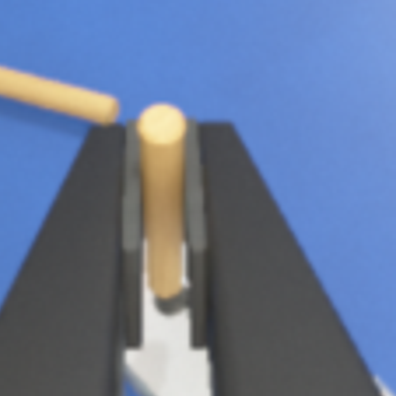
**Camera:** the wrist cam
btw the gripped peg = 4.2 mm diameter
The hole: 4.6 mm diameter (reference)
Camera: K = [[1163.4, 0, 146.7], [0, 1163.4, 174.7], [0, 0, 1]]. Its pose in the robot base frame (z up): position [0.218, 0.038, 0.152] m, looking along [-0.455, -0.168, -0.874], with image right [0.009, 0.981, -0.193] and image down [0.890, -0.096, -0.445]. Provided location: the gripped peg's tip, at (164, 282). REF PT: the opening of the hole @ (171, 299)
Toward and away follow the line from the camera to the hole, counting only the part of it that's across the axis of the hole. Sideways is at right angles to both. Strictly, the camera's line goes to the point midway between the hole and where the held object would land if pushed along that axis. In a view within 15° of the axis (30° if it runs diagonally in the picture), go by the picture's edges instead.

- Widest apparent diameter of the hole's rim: 38 px
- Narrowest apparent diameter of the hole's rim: 35 px
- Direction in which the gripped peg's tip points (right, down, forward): [0.02, 0.50, 0.86]
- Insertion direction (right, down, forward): [0.19, 0.45, 0.87]
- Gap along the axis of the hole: 7 mm
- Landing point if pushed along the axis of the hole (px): (175, 304)
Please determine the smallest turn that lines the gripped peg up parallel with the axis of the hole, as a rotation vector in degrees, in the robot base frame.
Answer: [10, 3, 0]
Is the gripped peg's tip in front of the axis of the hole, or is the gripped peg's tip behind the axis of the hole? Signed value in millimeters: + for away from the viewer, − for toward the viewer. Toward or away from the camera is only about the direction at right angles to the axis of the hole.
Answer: -1
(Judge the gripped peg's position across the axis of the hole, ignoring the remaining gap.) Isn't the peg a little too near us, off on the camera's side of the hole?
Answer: Yes
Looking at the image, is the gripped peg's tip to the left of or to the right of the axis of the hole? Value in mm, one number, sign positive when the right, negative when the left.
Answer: 0
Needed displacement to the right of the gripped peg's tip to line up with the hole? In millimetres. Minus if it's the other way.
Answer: 0
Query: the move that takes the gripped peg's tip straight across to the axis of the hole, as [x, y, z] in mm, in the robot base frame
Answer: [-0.7, -0.5, 0.0]
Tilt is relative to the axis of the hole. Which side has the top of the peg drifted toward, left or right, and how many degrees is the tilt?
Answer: Right, 10°
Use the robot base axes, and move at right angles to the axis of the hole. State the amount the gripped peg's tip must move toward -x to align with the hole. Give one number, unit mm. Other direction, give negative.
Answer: 1
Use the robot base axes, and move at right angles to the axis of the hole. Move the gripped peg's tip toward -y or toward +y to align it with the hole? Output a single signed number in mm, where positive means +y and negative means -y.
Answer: -1
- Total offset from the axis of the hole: 1 mm
